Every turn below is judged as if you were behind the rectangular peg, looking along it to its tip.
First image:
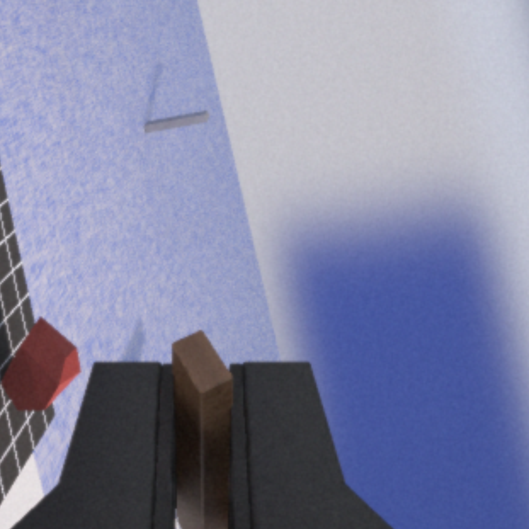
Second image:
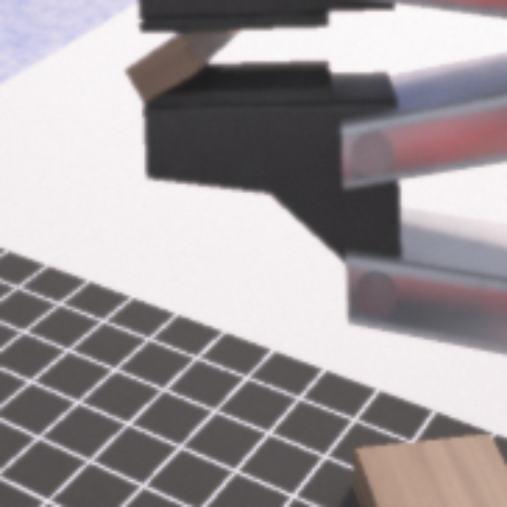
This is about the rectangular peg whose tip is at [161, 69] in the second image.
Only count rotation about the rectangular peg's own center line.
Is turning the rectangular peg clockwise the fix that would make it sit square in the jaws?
No
